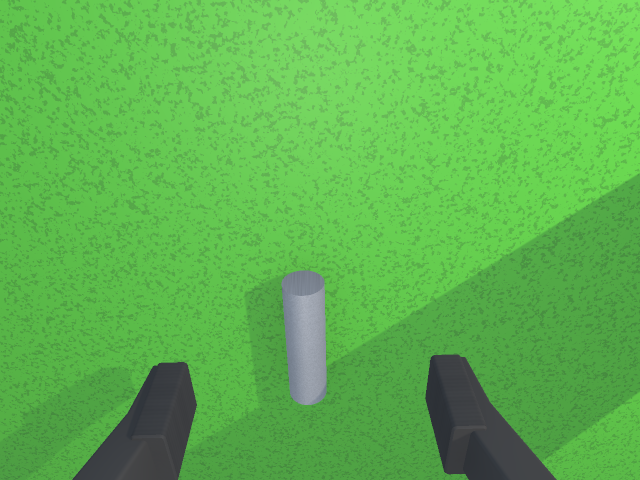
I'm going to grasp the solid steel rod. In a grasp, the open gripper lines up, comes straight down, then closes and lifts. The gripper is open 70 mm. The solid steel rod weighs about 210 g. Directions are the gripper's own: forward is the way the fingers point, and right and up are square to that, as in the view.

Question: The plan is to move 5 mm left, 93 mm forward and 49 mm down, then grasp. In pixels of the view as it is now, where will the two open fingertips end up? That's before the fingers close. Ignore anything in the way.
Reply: (237, 312) and (371, 308)

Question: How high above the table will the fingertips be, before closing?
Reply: 8 mm

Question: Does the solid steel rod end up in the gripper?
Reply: Yes.
